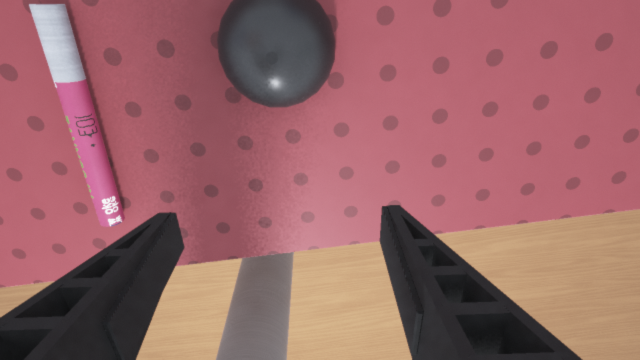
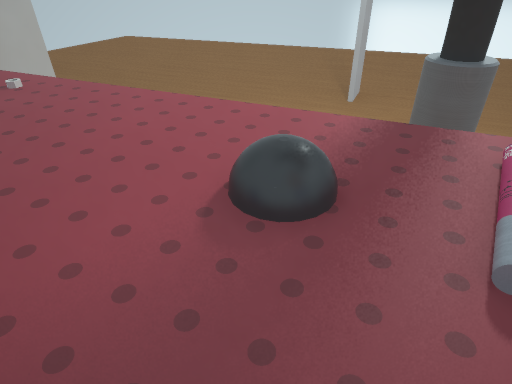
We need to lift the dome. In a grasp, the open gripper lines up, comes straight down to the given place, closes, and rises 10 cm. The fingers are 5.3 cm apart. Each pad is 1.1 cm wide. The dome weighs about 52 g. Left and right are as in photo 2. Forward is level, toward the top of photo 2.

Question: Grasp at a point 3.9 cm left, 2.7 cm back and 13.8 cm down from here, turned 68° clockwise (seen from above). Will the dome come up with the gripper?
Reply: No.
